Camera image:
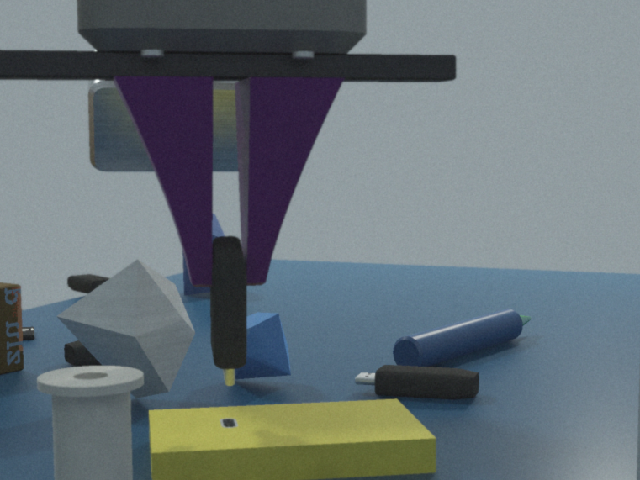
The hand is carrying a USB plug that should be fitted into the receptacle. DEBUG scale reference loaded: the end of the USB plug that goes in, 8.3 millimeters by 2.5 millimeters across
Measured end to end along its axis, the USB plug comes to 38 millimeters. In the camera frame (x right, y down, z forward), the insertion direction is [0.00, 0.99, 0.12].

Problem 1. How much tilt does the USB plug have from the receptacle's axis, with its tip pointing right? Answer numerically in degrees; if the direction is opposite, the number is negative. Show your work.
Tip at [228, 376]
30 mm back along its center line: [228, 275]
If it were straight, that would be at [226, 258]
The difference has a component of 1.0 px right
At about 4.13 px/mm, that's 1.0 / 4.13 = 0.2 mm
Its tail end leans asin(0.2 / 30) = 0° that way
Answer: 0

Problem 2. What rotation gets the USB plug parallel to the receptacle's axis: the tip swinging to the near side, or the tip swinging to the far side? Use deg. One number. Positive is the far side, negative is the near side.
-25

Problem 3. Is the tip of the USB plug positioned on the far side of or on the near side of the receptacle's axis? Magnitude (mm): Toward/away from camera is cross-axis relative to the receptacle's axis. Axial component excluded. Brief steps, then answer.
Tip at [228, 376], receptacle at [228, 423]
Gap along the axis ≈ 11.9 mm
Pushed straight in, it lands at [229, 423]
Its miss has a component of 0.1 px to the far side
Scale that way ≈ 0.97 px/mm
Offset = 0.1 / 0.97 = 0.1 mm
Answer: 0.1 mm to the far side

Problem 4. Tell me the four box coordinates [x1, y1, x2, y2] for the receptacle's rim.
[222, 418, 235, 427]

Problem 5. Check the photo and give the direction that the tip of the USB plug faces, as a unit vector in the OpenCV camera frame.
[-0.05, 0.85, 0.52]
